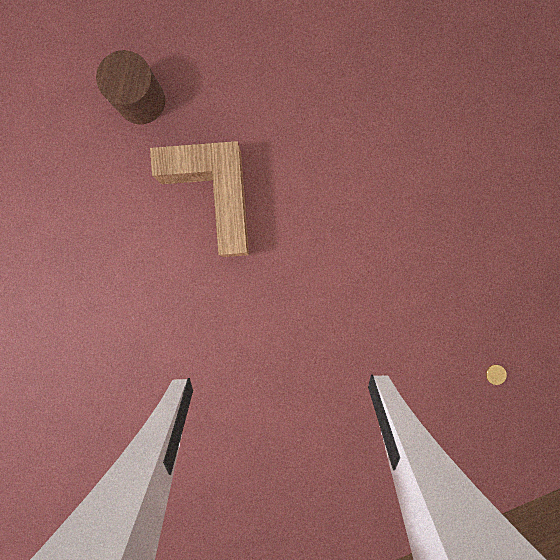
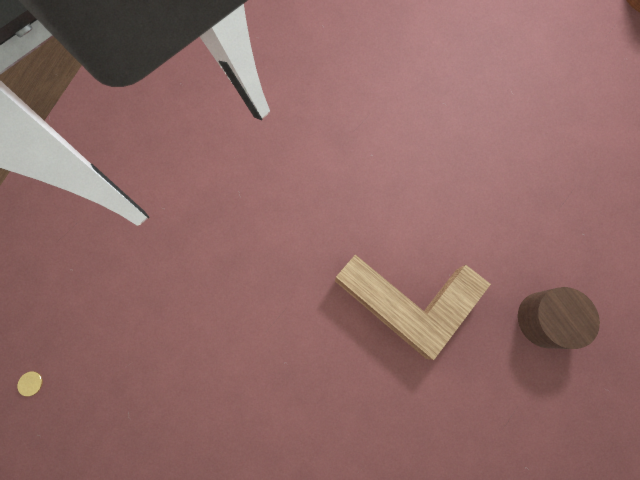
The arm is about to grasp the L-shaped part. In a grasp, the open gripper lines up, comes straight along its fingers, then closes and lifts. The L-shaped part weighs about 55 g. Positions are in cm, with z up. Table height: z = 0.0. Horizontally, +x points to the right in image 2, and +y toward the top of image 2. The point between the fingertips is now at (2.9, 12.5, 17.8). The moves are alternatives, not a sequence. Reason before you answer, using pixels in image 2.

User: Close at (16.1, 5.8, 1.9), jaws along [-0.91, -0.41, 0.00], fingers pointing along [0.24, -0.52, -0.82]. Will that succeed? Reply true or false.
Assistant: Open fingertips: (378, 345) and (451, 310)
Their height above the table: 1.9 cm
Way in: a finger hits the L-shaped part at (449, 302).
Answer: false

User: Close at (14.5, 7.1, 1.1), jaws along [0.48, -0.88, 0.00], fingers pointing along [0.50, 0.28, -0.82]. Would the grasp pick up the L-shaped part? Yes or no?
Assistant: Open fingertips: (372, 277) and (414, 348)
Their height above the table: 1.1 cm
Way in: a finger hits the L-shaped part at (361, 281).
Answer: No

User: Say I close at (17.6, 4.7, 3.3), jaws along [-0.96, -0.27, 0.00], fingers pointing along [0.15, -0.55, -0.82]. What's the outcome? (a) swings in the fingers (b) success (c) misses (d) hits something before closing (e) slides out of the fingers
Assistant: Open fingertips: (399, 352) and (480, 329)
Their height above the table: 3.3 cm
Way in: clear.
Between the pads: nothing. They close 1.0 cm short of it.
Answer: c
